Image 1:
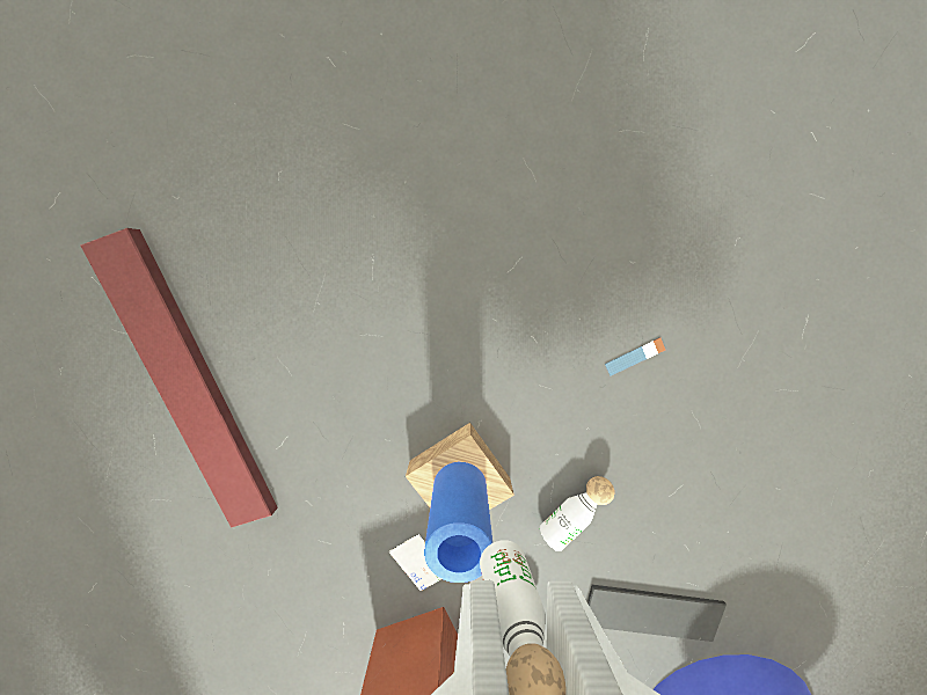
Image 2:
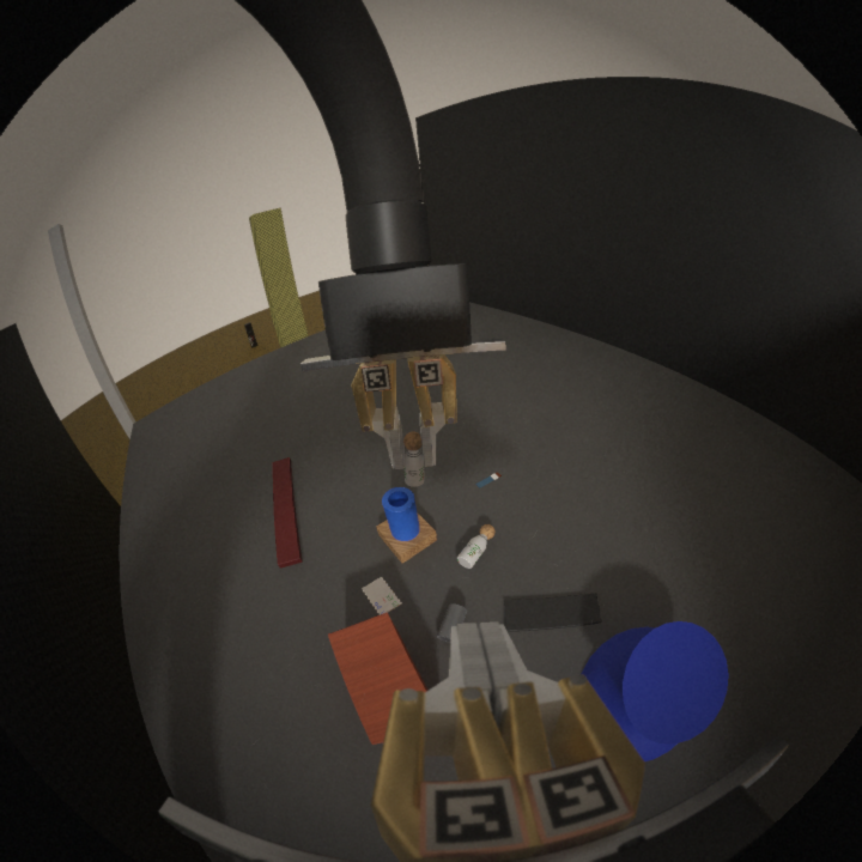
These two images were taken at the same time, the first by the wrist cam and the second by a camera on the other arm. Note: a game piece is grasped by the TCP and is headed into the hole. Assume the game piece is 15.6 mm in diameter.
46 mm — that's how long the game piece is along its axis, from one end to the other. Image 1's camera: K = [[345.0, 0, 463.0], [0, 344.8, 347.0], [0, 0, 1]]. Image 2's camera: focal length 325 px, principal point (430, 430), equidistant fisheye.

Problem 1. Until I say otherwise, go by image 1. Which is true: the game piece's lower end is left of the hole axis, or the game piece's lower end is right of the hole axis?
right

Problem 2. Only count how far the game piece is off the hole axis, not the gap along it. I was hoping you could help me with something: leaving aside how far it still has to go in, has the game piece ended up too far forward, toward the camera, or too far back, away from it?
forward

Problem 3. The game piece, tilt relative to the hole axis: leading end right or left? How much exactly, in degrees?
left, 5 degrees

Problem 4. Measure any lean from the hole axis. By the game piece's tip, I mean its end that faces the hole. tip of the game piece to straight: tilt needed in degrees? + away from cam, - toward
-4°

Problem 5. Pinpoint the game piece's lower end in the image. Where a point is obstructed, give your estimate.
(502, 560)

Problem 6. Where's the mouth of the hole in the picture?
(459, 554)

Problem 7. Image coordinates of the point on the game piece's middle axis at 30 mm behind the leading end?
(525, 646)

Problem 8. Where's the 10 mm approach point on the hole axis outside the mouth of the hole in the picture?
(458, 576)

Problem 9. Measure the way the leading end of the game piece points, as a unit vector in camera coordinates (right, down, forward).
[-0.09, -0.13, 0.99]

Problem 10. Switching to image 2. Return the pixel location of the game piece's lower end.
(414, 480)

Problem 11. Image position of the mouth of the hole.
(398, 498)

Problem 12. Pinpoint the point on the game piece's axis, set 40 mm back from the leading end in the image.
(413, 439)

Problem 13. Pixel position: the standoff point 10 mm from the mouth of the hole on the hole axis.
(396, 490)

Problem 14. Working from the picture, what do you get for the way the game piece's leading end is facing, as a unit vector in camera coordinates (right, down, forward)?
[-0.01, 0.83, 0.56]

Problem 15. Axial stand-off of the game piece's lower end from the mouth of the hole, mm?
11.3 mm

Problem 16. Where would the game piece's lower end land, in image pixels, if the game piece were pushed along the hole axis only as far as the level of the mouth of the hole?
(416, 489)

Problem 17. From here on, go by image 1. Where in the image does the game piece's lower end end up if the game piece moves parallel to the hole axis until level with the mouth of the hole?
(498, 535)
